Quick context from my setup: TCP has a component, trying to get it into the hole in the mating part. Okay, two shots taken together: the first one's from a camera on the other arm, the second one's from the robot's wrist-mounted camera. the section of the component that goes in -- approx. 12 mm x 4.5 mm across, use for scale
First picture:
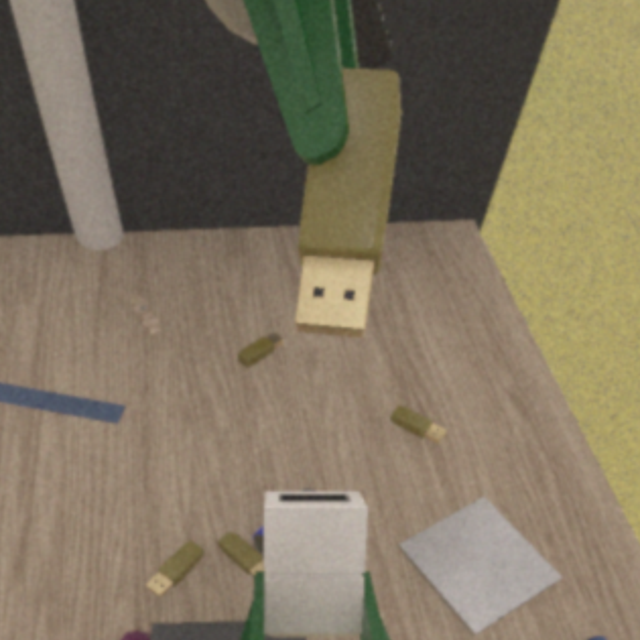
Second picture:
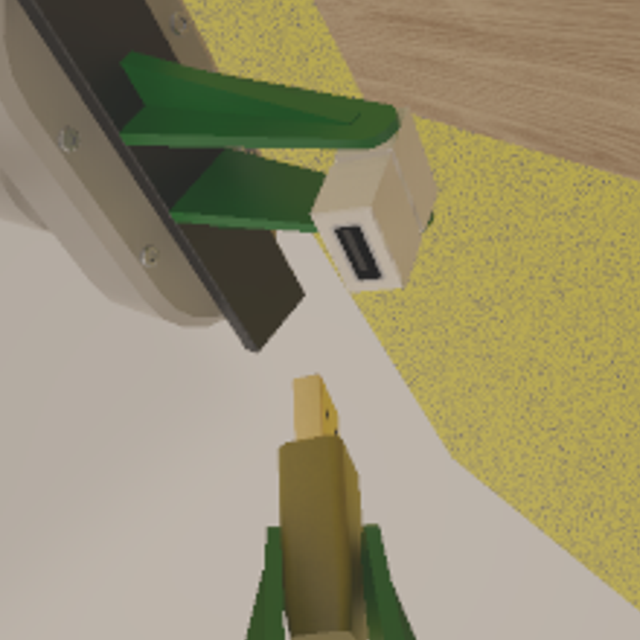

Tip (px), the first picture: (329, 331)
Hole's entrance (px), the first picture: (314, 498)
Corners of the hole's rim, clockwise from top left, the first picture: (281, 494), (345, 494), (348, 501), (281, 501)
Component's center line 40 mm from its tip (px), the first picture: (360, 100)
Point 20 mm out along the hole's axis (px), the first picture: (316, 390)
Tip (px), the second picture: (316, 396)
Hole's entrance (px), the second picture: (358, 253)
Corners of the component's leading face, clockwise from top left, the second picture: (292, 378), (320, 372), (338, 413), (312, 418)
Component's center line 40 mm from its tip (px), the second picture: (328, 632)
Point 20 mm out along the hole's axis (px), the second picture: (325, 340)
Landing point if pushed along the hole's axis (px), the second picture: (365, 262)
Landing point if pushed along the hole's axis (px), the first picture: (325, 497)
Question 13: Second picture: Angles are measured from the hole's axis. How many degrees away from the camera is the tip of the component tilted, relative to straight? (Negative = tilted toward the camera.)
4°
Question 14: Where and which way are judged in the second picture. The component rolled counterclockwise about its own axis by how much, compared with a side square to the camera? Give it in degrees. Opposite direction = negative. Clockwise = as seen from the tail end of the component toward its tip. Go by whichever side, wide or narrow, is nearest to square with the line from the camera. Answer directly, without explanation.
13
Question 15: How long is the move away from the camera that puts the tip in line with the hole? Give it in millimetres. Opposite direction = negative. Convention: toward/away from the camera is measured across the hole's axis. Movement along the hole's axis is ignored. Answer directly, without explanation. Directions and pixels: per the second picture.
-1.5
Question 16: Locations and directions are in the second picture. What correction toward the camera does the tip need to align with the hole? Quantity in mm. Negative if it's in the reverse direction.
1.5
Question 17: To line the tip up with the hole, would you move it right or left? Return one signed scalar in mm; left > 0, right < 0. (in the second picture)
1.7
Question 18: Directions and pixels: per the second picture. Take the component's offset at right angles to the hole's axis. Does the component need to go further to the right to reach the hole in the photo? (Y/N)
N
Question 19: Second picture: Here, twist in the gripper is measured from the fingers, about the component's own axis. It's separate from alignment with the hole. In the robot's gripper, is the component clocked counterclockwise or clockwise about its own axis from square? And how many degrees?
Counterclockwise, 17°
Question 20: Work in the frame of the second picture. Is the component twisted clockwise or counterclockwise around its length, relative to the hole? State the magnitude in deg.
Clockwise, 8°
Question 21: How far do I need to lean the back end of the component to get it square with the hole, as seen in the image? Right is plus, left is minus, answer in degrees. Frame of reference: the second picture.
-19°
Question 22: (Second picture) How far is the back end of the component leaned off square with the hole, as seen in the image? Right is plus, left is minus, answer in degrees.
19°
